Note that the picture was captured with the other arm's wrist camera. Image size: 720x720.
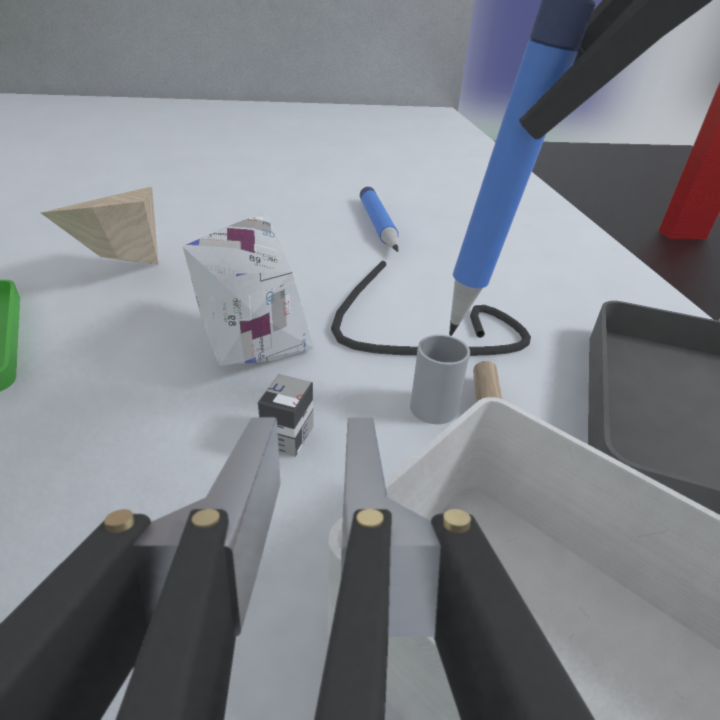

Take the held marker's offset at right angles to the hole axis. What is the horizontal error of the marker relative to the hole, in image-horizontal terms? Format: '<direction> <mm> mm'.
right 2.1 mm

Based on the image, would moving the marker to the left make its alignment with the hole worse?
No

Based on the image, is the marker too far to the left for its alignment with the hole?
No

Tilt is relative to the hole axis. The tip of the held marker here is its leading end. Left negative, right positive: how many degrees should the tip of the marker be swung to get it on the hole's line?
8°

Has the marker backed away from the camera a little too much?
Yes

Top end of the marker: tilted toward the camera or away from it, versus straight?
Toward

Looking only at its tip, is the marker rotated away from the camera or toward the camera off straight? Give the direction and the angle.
Away from the camera, 2°

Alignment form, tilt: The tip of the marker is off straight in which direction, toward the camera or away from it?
The tip is off straight by 2° away from the camera.
